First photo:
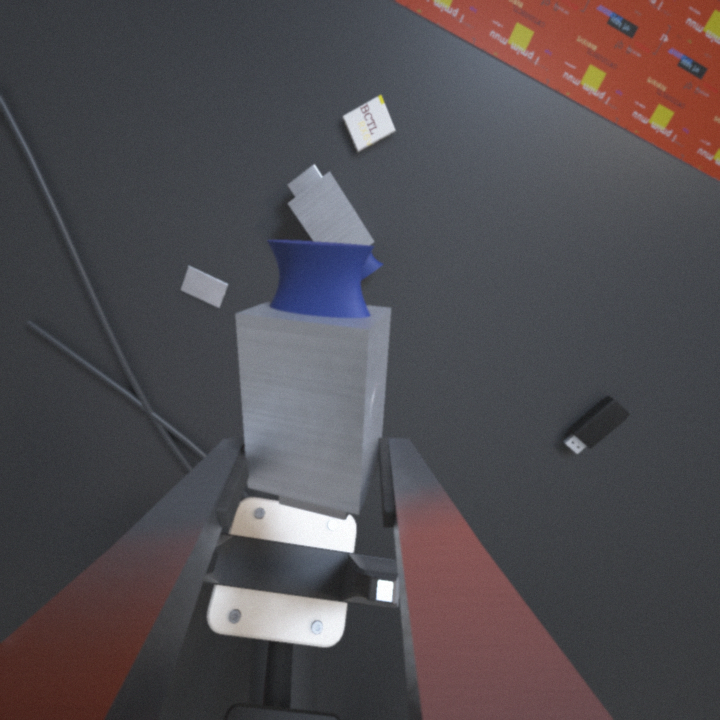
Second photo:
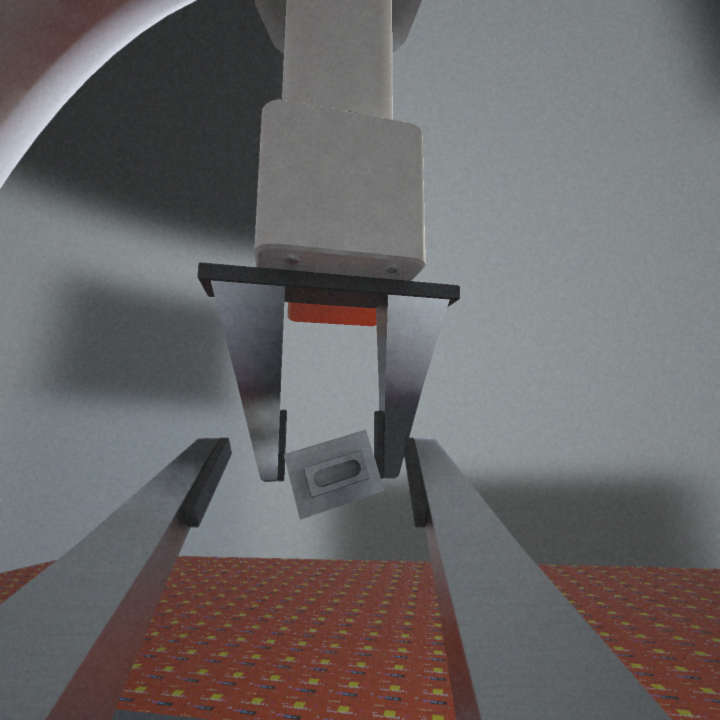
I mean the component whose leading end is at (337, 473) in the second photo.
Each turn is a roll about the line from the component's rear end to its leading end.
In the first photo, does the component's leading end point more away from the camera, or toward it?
Away
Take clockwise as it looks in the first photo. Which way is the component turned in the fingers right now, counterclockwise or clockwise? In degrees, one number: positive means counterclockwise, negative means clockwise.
-16
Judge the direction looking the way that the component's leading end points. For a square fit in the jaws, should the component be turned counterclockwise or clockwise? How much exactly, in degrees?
Counterclockwise, 16 degrees
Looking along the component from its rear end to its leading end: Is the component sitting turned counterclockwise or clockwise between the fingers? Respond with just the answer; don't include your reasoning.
Clockwise
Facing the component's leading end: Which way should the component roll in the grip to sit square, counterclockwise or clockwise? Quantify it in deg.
Clockwise, 16 degrees
